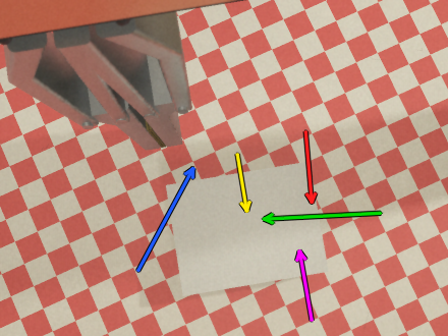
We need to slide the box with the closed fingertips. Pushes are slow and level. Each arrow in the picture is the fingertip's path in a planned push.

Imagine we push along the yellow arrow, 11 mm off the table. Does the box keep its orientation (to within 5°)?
Yes
